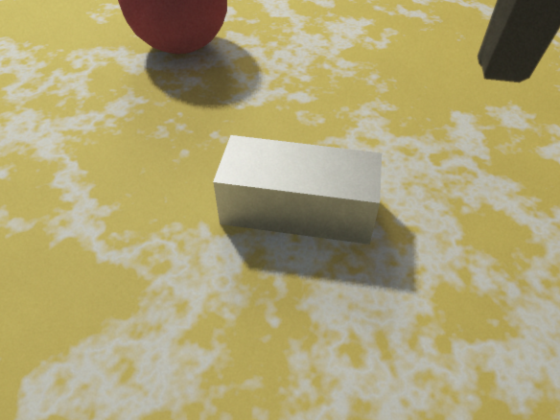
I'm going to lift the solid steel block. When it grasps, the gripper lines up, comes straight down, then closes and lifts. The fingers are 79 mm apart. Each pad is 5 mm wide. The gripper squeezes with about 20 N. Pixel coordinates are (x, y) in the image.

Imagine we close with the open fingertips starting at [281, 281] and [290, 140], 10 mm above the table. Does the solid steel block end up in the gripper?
Yes
